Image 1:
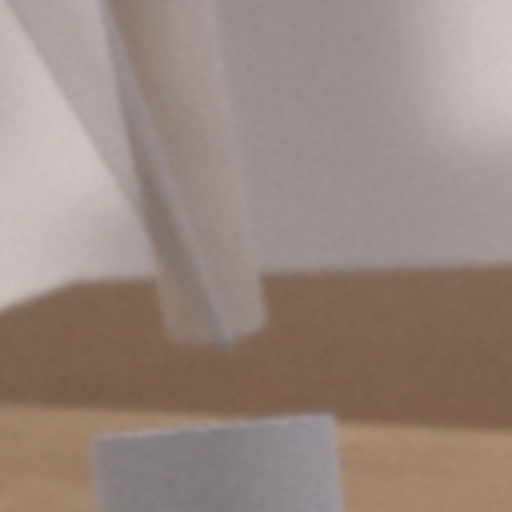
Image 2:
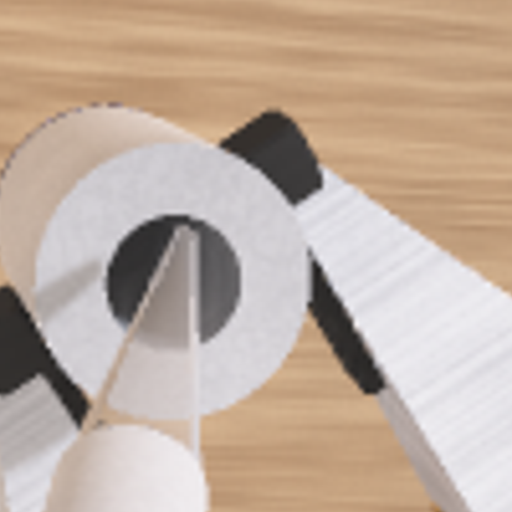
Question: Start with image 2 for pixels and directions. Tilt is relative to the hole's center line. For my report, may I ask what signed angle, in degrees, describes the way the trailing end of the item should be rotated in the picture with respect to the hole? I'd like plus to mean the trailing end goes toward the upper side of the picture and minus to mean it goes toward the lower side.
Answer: +15.1°
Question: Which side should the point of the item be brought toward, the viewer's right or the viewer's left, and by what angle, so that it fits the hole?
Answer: The viewer's left, 14.8°
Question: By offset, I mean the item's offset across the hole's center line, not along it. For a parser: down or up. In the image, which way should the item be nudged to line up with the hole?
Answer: down
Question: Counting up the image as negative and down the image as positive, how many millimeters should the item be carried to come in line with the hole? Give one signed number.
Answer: +5.2 mm
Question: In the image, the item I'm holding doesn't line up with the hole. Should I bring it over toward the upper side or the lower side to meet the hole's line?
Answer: lower
